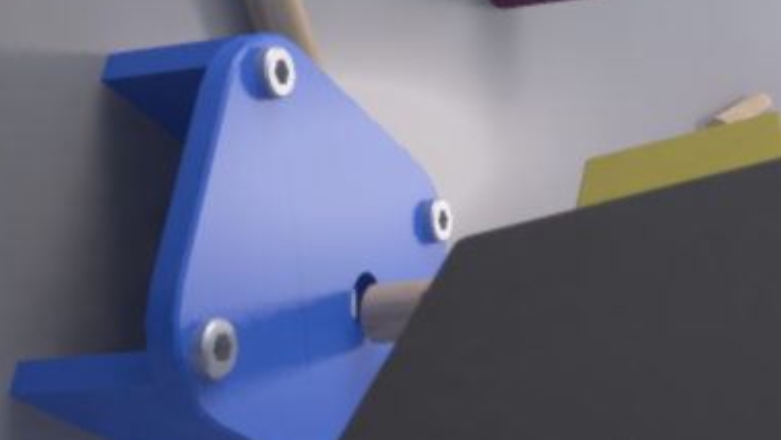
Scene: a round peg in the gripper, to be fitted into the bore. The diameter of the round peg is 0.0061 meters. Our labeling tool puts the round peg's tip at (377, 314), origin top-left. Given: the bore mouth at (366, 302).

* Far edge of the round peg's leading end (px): (392, 312)
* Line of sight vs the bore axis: 61 degrees
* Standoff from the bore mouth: 1.2 mm
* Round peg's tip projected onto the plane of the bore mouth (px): (366, 315)
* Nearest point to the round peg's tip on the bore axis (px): (377, 301)
